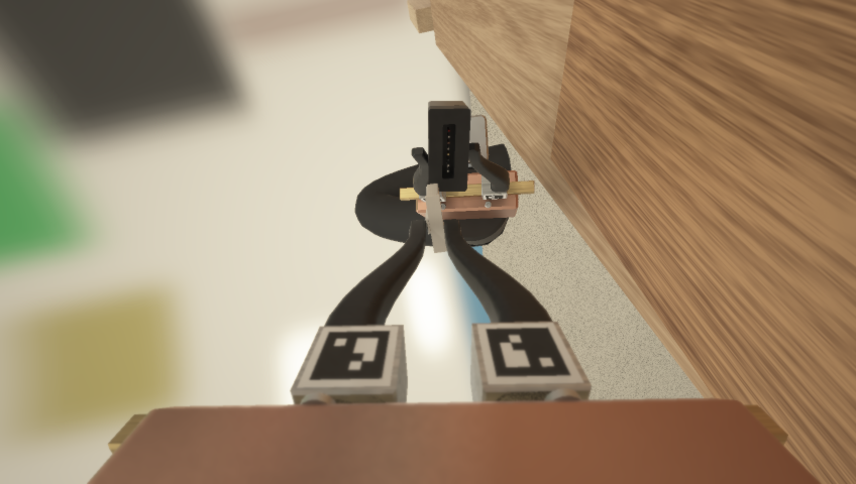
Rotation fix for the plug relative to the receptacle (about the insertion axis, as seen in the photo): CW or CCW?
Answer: CW
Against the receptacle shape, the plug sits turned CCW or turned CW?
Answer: CCW
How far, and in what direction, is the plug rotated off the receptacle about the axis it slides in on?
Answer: 8 degrees counterclockwise
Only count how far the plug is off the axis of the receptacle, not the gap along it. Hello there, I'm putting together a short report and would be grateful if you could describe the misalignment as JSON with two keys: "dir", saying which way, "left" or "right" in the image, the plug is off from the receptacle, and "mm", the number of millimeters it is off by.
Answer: {"dir": "left", "mm": 9}
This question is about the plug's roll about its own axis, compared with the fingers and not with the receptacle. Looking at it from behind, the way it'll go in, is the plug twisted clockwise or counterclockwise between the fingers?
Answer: counterclockwise
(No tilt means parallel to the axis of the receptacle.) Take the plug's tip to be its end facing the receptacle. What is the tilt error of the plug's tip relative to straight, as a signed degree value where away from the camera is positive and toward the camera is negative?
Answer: +4°
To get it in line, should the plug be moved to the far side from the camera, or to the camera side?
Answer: To the camera side, 24 mm.
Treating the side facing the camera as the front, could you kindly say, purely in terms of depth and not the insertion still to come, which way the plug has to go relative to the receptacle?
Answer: Toward the front
